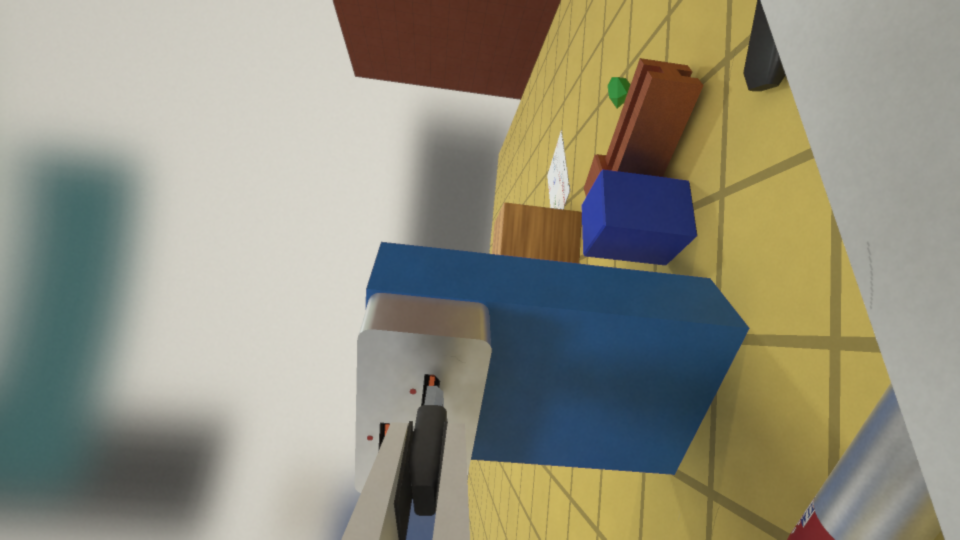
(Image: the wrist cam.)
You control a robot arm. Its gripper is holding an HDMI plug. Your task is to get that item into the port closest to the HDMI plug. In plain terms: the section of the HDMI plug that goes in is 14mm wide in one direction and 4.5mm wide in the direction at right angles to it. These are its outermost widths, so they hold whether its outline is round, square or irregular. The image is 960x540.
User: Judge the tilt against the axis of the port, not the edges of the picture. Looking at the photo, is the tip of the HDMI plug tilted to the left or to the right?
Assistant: To the right.
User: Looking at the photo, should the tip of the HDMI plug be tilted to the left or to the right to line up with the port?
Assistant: To the left.
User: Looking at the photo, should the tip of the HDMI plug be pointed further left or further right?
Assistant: It should be pointed further left.
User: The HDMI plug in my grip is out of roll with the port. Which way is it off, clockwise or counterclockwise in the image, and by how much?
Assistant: Counterclockwise, by 8.1°.
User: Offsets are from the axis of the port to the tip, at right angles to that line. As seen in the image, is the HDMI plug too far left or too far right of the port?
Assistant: Too far right
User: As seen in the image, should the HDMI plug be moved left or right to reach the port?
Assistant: Left
